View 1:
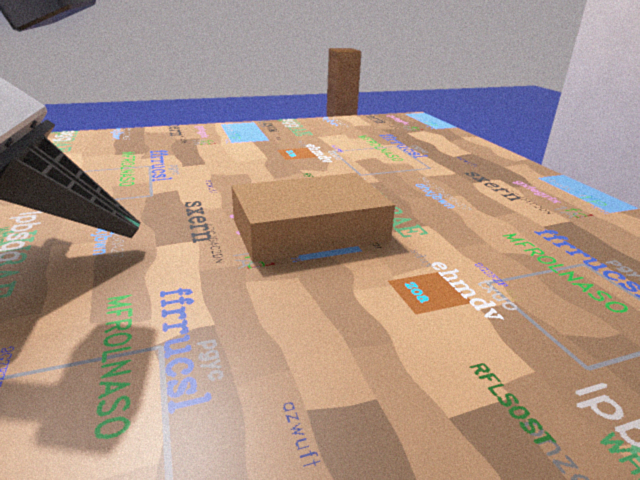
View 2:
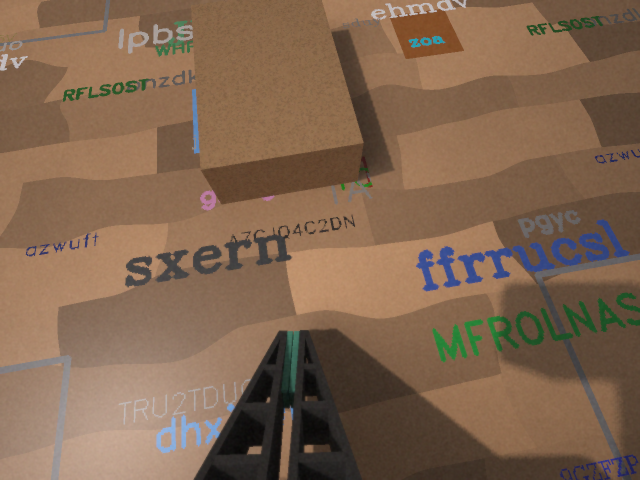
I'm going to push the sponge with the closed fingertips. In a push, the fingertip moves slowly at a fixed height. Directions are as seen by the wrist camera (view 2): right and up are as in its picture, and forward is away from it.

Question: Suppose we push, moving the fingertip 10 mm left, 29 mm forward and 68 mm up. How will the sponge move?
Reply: It slides along with almost no turn.

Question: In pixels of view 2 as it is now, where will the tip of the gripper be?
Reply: (274, 152)

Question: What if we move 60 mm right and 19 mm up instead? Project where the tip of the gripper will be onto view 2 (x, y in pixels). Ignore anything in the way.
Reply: (478, 280)

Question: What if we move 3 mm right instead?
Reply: (302, 338)
